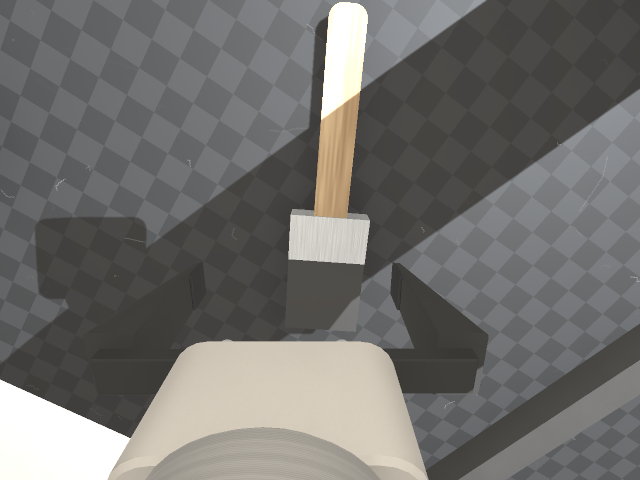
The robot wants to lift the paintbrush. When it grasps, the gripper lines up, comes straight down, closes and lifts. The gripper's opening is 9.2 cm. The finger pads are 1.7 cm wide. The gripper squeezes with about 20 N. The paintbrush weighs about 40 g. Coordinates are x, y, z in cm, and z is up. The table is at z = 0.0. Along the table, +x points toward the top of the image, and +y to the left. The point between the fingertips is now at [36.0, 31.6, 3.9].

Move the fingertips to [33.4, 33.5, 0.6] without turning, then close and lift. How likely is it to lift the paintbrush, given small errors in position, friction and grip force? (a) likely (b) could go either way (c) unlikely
c

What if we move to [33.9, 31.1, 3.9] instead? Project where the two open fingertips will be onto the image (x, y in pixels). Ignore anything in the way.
[219, 316] and [398, 316]

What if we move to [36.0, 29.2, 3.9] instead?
[255, 277] and [441, 278]
